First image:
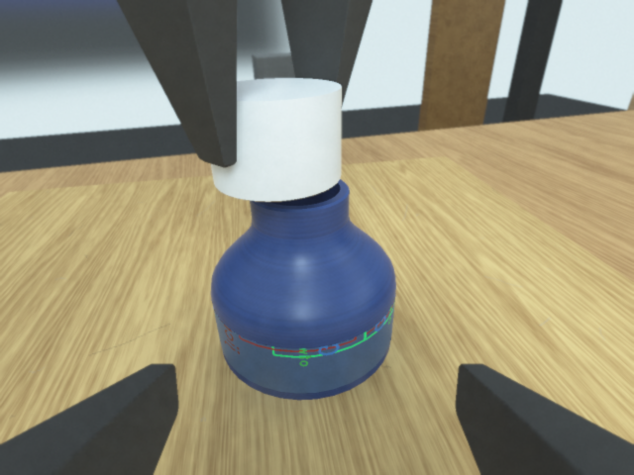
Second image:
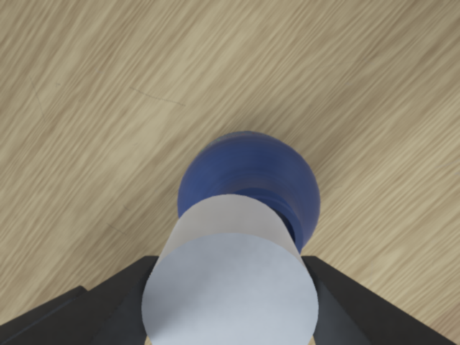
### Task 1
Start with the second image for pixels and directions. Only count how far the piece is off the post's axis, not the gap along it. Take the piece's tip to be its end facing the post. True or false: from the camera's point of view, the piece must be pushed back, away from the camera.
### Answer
True

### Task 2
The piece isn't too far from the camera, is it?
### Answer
No, it isn't.

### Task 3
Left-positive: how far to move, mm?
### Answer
-10.1 mm
